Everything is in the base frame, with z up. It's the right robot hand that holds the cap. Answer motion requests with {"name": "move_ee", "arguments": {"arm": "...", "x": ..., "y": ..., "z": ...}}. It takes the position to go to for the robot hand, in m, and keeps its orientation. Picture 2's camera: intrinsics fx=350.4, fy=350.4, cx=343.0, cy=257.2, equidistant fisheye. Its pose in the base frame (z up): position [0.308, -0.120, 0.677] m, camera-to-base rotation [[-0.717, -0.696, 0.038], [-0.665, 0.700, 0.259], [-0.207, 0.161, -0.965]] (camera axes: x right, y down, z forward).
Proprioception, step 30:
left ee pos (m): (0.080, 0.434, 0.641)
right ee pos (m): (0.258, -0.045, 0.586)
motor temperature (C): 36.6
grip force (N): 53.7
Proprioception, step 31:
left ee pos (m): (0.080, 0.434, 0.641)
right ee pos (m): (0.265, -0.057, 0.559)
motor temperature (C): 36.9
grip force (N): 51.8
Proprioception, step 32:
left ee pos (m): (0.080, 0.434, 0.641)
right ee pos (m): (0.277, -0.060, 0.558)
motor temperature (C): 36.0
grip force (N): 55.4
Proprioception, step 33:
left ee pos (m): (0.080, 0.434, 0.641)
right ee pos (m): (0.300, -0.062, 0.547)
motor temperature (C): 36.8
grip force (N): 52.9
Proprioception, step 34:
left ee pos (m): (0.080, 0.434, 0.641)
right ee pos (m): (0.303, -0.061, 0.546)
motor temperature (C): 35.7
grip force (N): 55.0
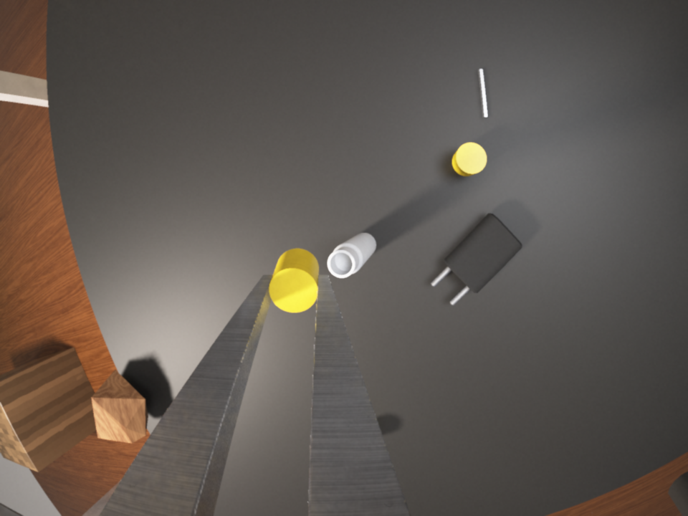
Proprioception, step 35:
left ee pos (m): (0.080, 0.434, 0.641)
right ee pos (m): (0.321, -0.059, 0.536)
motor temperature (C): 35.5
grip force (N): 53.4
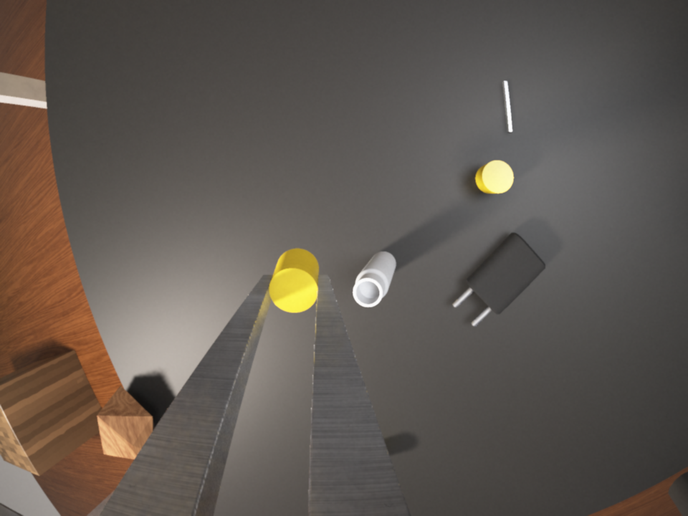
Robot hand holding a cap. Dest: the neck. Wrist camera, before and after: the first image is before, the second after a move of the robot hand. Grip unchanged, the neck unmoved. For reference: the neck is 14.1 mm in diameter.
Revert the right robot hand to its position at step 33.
{"name": "move_ee", "arguments": {"arm": "right", "x": 0.300, "y": -0.062, "z": 0.547}}
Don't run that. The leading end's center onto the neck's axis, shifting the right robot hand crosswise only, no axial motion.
{"name": "move_ee", "arguments": {"arm": "right", "x": 0.290, "y": -0.072, "z": 0.536}}
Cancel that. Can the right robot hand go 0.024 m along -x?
{"name": "move_ee", "arguments": {"arm": "right", "x": 0.297, "y": -0.059, "z": 0.536}}
